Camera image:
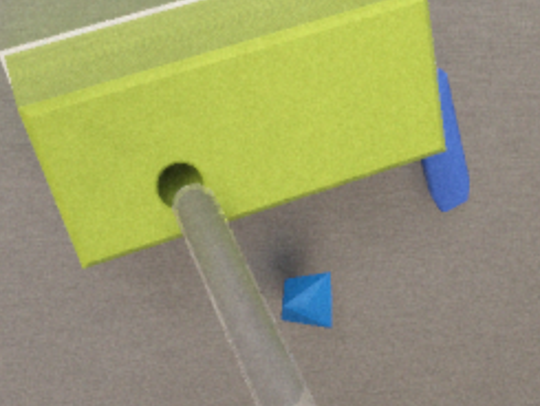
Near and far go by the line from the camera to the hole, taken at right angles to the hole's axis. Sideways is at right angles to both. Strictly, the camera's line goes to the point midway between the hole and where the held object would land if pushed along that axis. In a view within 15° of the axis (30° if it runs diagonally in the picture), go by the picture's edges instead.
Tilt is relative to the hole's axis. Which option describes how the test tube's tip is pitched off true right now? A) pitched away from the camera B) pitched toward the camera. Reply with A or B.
B
